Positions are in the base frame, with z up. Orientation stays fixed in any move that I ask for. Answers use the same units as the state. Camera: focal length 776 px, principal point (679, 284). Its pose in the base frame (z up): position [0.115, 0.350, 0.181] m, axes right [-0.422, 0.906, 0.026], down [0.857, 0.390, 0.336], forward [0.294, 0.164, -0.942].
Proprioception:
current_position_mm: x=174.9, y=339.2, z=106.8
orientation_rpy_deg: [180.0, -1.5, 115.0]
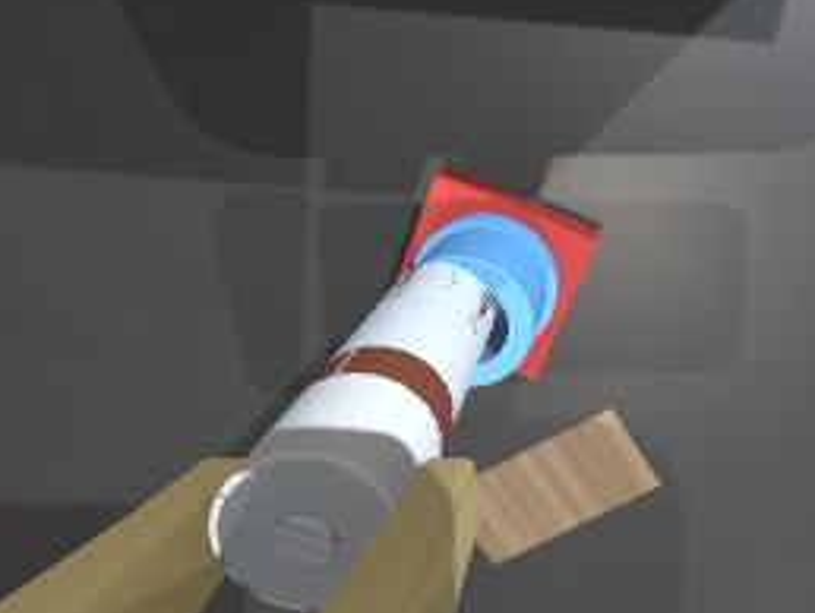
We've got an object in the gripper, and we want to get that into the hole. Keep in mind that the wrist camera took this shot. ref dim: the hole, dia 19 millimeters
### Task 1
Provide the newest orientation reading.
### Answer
[180.0, -1.5, 115.0]

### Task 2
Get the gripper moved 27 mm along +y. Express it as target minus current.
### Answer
x=0.0, y=27.0, z=0.0

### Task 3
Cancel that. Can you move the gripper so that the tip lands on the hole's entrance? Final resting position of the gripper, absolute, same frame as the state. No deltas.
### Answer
x=184.3, y=341.9, z=89.4
